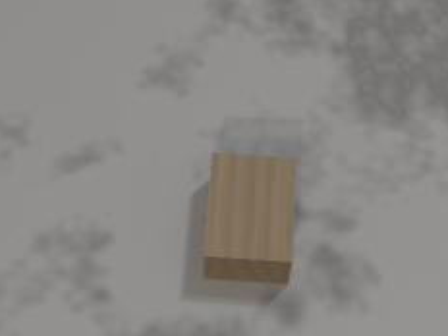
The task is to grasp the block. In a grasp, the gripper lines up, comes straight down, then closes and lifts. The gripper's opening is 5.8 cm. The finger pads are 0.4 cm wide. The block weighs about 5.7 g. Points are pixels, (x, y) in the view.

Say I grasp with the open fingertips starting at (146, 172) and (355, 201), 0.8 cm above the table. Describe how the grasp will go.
It's held firmly, and lifts cleanly.
